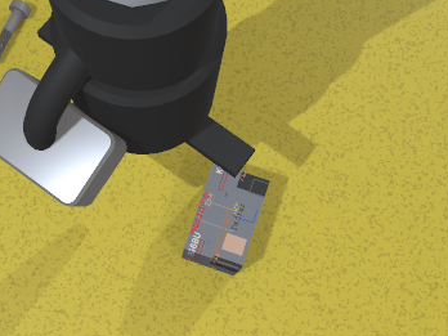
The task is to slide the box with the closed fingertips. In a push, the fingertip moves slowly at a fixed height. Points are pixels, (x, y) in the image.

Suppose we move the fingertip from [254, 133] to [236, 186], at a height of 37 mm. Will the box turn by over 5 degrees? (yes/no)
no
